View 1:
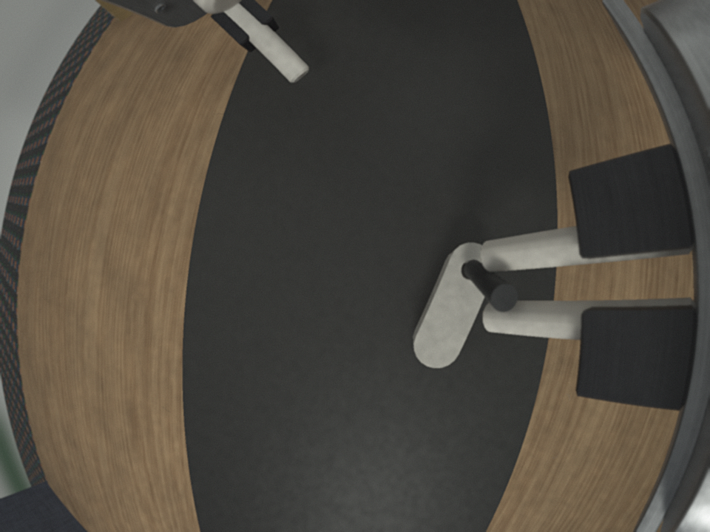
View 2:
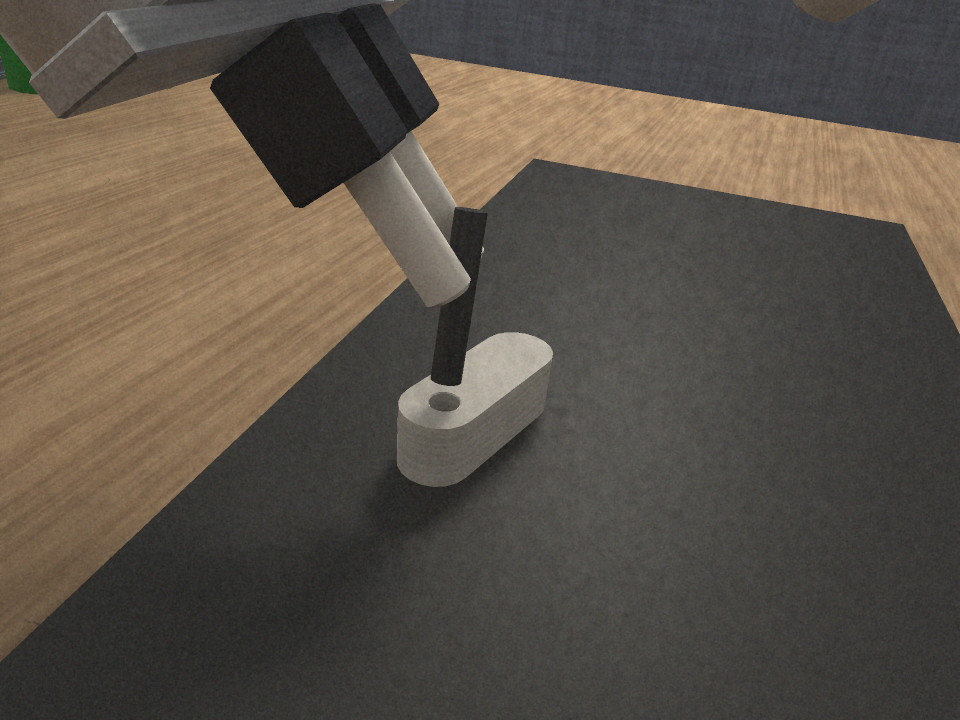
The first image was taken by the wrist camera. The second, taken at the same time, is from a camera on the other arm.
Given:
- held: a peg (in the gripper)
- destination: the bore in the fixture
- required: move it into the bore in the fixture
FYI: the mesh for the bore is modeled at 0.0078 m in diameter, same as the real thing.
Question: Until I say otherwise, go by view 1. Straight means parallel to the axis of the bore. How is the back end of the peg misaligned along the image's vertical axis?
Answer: Tilted down
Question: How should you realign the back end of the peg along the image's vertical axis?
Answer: Tilt it up
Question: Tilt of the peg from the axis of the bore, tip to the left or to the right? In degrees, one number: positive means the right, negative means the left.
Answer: +1
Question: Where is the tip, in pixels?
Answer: x=473, y=269
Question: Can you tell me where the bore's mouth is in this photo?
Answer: x=470, y=270
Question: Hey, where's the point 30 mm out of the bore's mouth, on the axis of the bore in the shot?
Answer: x=490, y=263
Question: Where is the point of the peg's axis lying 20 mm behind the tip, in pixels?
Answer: x=485, y=280
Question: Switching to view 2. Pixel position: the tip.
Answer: x=445, y=380
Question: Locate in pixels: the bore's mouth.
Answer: x=444, y=401
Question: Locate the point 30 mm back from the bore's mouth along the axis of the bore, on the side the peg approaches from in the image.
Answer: x=452, y=293
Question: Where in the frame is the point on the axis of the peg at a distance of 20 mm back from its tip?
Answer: x=457, y=300
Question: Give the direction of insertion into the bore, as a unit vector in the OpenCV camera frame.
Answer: [-0.08, 0.85, 0.52]
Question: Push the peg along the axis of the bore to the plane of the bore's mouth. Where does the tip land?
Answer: x=444, y=401
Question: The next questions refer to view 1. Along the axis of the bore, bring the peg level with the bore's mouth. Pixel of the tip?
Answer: x=470, y=270
